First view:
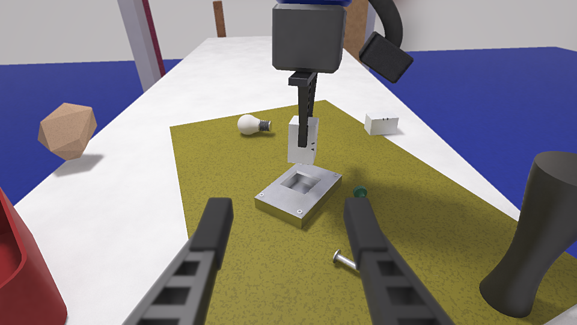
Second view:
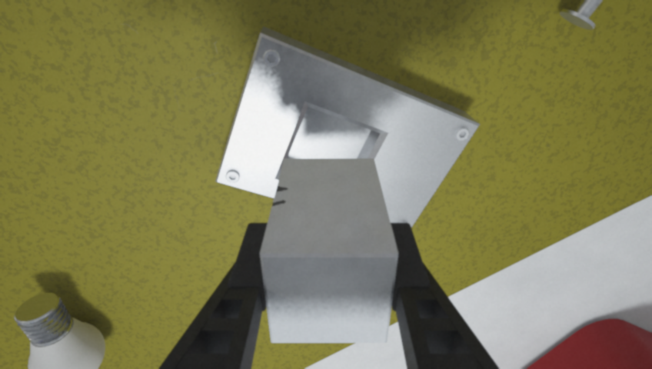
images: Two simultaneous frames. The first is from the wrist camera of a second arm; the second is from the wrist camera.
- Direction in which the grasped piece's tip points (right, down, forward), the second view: [0.00, -0.49, 0.87]

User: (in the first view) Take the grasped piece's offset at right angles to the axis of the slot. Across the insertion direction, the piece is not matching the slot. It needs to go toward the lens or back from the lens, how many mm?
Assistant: Toward the lens, 2.8 mm.
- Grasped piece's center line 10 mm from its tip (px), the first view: (302, 149)
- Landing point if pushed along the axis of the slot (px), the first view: (302, 180)
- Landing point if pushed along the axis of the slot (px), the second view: (322, 154)
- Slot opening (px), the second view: (330, 156)
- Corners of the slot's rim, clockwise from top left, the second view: (308, 108), (381, 135), (349, 197), (281, 176)
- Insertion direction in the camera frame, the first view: [0.02, 0.85, 0.53]

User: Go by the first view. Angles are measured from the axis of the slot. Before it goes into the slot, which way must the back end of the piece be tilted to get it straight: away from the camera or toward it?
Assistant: The back end must be tilted 5° toward the camera.

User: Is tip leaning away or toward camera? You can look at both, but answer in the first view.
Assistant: toward

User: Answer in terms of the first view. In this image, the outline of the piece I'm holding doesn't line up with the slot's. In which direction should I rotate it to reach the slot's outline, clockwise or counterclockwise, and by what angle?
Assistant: Clockwise, 23°.
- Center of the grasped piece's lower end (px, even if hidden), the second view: (329, 195)
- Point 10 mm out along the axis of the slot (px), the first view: (300, 174)
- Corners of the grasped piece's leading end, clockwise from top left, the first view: (292, 152), (315, 155), (312, 165), (288, 162)
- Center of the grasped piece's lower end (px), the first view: (302, 158)
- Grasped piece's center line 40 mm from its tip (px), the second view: (329, 298)

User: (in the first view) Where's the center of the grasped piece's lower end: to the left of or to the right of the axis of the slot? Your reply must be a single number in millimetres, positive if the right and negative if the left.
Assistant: 1.4
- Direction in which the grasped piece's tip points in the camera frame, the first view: [-0.03, 0.89, 0.46]
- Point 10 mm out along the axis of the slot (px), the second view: (333, 169)
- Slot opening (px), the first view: (300, 181)

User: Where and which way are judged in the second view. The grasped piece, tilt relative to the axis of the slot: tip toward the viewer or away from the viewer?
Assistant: Away

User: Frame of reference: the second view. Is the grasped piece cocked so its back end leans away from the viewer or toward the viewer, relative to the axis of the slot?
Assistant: Toward

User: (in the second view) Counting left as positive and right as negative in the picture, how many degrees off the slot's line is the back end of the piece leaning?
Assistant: 5°

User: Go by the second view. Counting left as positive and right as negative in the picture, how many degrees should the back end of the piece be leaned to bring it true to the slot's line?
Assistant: -5°
